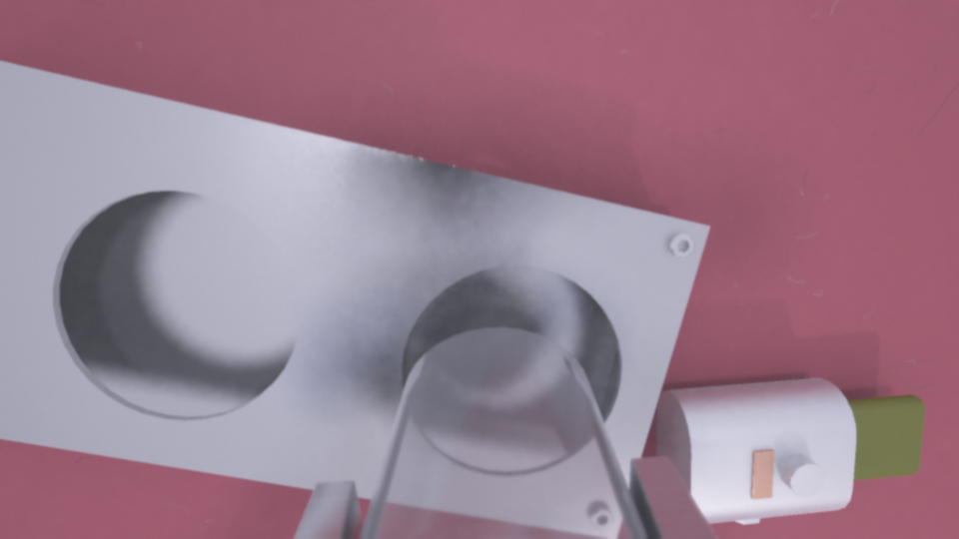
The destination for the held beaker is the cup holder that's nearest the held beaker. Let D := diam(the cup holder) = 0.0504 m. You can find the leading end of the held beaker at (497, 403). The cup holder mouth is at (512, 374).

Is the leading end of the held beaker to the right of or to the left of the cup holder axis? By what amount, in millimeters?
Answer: Left, 5 mm
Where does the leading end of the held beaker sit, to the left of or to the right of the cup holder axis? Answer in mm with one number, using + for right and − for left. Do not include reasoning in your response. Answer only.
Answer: -5
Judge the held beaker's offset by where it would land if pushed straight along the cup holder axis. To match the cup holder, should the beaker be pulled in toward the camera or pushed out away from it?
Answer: Pulled in
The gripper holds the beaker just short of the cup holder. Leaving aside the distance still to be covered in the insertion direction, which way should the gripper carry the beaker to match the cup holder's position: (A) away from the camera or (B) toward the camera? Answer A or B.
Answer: B
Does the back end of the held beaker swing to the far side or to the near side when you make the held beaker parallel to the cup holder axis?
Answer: Near side
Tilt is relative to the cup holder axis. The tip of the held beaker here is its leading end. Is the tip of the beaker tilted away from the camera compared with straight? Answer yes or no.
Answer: no
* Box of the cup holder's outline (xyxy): [401, 266, 621, 475]
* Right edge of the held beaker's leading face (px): (589, 386)
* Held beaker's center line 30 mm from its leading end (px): (501, 529)
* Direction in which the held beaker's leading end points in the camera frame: [0.00, -0.50, 0.87]
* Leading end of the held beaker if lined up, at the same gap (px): (517, 387)
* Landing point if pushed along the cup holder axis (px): (493, 389)
